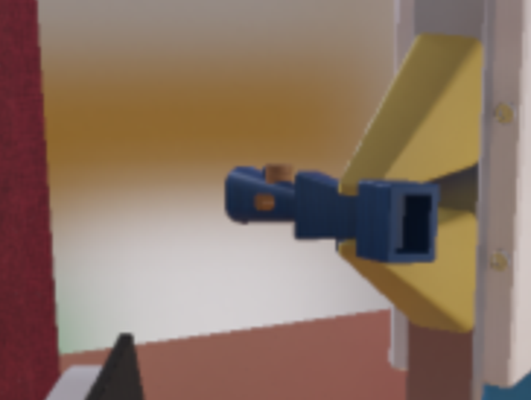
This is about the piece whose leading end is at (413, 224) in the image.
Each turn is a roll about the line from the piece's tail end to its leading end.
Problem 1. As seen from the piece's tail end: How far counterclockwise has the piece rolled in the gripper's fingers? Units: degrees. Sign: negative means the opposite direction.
5.1
